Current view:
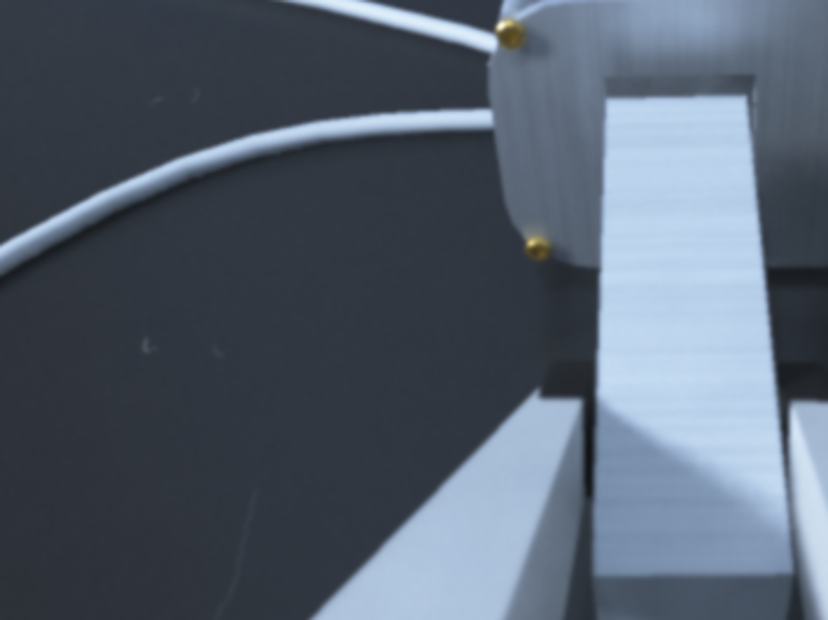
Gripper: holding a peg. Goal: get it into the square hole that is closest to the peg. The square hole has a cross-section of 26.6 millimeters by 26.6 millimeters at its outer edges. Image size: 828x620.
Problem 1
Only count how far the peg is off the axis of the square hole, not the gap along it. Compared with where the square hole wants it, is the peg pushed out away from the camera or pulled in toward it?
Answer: Pulled in
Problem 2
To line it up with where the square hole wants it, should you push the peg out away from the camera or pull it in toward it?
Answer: Push out
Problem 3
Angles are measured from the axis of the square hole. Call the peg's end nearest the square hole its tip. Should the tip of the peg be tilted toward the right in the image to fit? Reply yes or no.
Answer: yes
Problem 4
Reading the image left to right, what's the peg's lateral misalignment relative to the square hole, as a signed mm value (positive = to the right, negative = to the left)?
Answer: -0.7 mm
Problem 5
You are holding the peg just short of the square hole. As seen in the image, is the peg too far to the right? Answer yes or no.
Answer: No
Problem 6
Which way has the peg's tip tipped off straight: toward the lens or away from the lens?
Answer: Toward the lens, by 7°.
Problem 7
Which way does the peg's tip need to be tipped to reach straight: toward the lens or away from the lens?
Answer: Away from the lens, by 7°.
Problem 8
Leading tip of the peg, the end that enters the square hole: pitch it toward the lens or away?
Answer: Away
